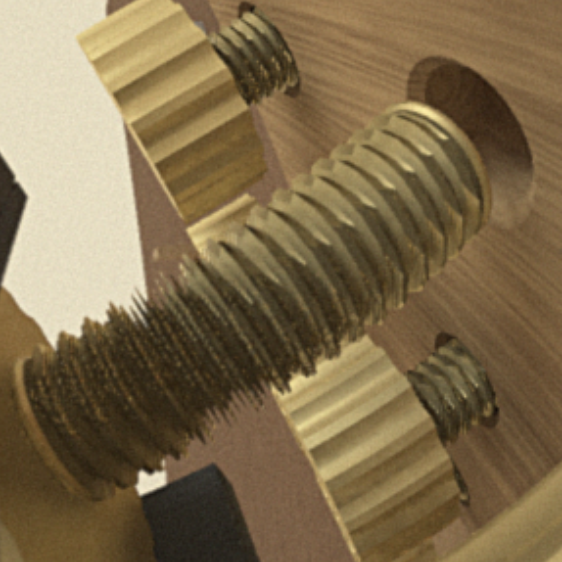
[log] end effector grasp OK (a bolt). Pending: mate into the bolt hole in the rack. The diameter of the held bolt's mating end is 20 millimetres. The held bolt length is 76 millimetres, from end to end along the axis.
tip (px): (436, 167)
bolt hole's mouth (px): (466, 144)
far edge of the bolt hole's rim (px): (437, 166)
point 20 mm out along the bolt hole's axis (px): (353, 226)
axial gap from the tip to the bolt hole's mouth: 6 mm
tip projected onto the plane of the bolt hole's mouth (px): (467, 144)

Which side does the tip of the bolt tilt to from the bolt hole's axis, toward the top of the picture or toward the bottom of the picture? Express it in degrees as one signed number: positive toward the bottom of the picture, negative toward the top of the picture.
-4

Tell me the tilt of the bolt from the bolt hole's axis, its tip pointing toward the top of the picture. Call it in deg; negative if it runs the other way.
4

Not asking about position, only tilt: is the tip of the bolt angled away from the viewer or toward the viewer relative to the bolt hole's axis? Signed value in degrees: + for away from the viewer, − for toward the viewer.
5

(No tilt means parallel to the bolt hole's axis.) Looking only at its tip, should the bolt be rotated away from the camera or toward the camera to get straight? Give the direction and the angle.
Toward the camera, 5°
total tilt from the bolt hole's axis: 7°
